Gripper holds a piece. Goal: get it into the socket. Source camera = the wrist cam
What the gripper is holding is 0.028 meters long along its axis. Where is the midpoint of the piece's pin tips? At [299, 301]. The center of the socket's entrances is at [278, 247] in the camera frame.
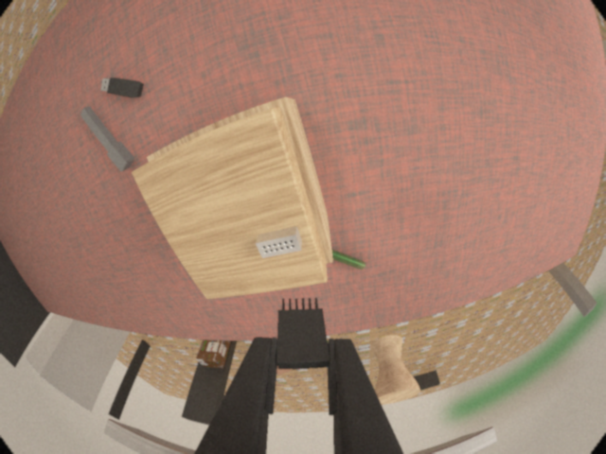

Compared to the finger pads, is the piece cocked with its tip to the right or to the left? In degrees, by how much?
4 degrees left
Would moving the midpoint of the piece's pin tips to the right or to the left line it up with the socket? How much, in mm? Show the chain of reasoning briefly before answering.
Tip at [299, 301], socket at [278, 247]
Gap along the axis ≈ 21.9 mm
Pushed straight in, it lands at [301, 265]
Its miss has a component of 25.6 px to the right
Scale that way ≈ 2.21 px/mm
Offset = 25.6 / 2.21 = 11.6 mm
So: 11.6 mm left
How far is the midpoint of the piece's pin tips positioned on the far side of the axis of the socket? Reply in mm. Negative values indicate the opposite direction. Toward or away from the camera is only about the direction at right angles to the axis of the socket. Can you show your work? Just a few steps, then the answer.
Tip at [299, 301], socket at [278, 247]
Gap along the axis ≈ 21.9 mm
Pushed straight in, it lands at [301, 265]
Its miss has a component of 15.1 px further from the camera
Scale that way ≈ 1.72 px/mm
Offset = 15.1 / 1.72 = 8.8 mm
So: 8.8
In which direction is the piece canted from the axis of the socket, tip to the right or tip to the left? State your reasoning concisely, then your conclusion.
Tip at [299, 301]
20 mm back along its center line: [302, 345]
If it were straight, that would be at [297, 344]
The difference has a component of 5.2 px to the right
At about 2.99 px/mm, that's 5.2 / 2.99 = 1.7 mm
Its rear end leans asin(1.7 / 20) = 5° that way, so its tip points to the left
So: Left
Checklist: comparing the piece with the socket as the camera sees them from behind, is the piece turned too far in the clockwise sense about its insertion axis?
Yes
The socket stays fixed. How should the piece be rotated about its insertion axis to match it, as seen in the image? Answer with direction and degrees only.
counterclockwise 16 degrees
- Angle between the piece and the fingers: 5 degrees
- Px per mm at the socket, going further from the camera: 1.8
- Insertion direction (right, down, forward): [0.04, -0.51, 0.86]
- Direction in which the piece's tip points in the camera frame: [-0.05, -0.53, 0.85]
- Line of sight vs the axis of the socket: 37 degrees
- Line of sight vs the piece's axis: 50 degrees
